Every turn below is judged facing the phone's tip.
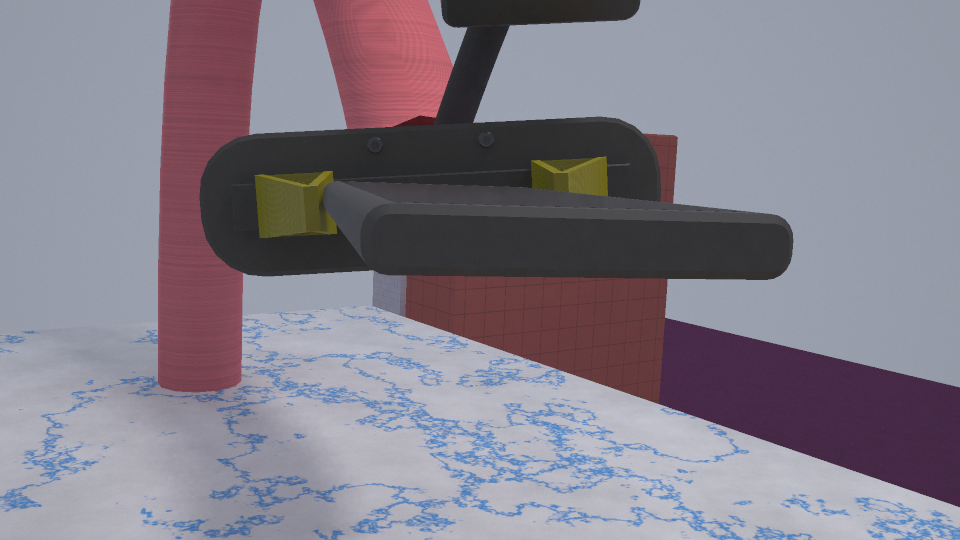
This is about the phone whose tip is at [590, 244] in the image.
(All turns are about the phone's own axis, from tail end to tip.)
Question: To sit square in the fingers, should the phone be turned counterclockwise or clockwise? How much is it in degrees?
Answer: Counterclockwise, 5.1 degrees
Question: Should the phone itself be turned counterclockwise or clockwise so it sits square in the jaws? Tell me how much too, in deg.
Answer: Counterclockwise, 5.1 degrees
